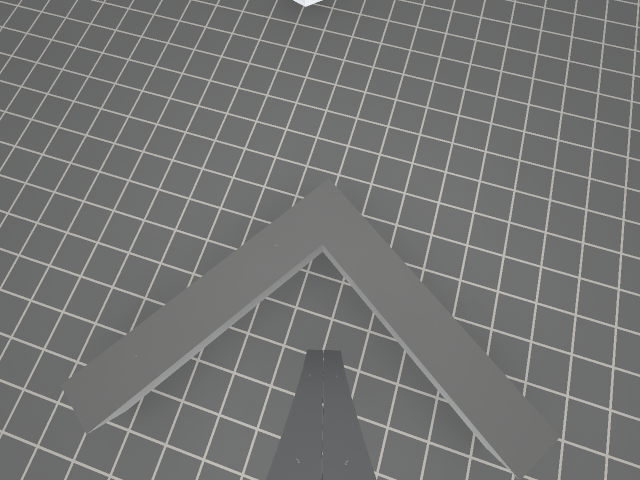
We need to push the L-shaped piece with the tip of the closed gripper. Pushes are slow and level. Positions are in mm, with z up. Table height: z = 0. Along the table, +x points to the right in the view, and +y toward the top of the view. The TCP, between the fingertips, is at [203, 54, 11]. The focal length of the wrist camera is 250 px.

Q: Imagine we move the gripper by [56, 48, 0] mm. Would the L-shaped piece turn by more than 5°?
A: Yes.

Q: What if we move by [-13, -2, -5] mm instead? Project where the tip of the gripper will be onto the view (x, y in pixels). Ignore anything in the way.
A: [290, 371]

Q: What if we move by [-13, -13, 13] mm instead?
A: [282, 426]
